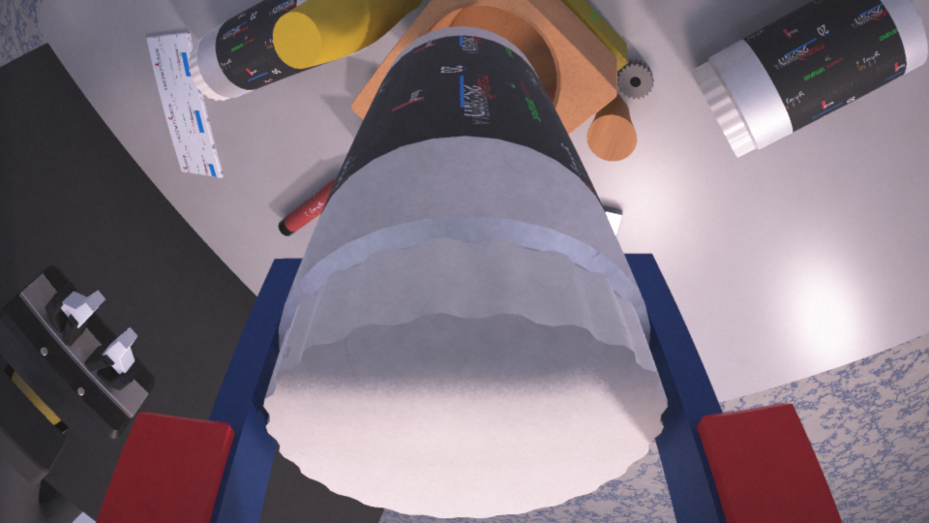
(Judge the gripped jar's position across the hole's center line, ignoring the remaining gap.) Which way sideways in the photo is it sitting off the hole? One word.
right
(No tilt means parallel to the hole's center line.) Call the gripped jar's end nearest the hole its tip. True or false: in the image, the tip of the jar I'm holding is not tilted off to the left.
False
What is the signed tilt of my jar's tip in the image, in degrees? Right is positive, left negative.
-18°
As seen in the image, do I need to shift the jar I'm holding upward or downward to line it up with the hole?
downward
